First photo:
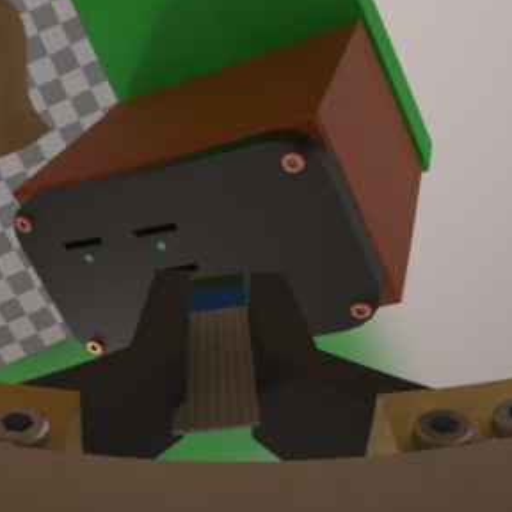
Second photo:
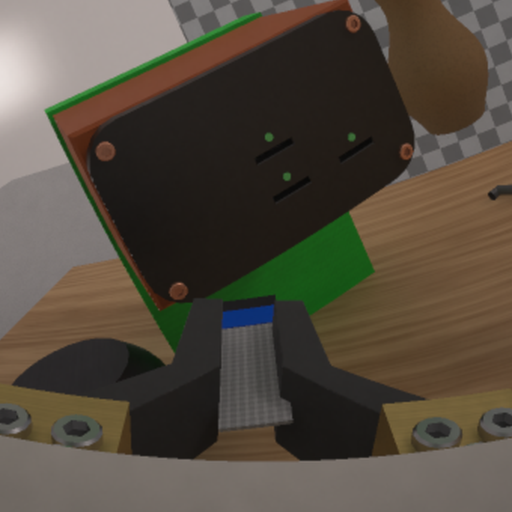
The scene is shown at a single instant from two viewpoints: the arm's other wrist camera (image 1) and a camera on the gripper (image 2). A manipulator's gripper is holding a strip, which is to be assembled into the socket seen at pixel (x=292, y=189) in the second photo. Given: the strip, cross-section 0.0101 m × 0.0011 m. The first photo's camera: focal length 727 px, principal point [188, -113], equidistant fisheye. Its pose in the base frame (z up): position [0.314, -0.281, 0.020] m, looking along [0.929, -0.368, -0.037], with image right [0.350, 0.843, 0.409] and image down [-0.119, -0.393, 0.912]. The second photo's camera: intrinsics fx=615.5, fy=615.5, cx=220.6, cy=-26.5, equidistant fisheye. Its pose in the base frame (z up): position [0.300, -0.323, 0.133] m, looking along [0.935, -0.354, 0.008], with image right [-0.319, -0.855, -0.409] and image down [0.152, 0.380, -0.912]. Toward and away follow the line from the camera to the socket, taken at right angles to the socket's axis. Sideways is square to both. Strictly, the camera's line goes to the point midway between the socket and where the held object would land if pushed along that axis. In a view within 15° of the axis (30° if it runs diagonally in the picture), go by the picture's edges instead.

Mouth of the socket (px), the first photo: [154, 230]
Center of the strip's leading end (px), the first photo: [211, 279]
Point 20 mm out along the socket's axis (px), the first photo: [114, 281]
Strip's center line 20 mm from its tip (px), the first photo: [213, 348]
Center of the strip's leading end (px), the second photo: [249, 300]
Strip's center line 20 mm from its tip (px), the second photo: [252, 358]
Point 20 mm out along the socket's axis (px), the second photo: [331, 204]
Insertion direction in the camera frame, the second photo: [-0.32, 0.15, 0.94]
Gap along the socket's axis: 30.8 mm
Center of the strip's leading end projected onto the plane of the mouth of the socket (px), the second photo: [201, 257]
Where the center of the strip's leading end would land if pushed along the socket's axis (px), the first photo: [262, 190]
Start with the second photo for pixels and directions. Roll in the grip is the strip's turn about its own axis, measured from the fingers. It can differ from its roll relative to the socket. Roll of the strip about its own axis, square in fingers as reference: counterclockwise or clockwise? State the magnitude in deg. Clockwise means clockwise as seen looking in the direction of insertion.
11 degrees counterclockwise
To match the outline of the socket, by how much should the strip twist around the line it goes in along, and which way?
Anticlockwise, 16°.
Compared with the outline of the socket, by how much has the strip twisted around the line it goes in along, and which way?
Clockwise, 16°.
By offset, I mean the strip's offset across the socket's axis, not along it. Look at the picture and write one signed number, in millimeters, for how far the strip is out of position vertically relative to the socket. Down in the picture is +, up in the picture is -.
+15.1 mm
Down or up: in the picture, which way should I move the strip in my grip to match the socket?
up
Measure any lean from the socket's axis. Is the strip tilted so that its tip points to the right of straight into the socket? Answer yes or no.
yes
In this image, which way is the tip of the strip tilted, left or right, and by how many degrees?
Right, 19 degrees
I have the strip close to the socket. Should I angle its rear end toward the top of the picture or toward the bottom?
Top
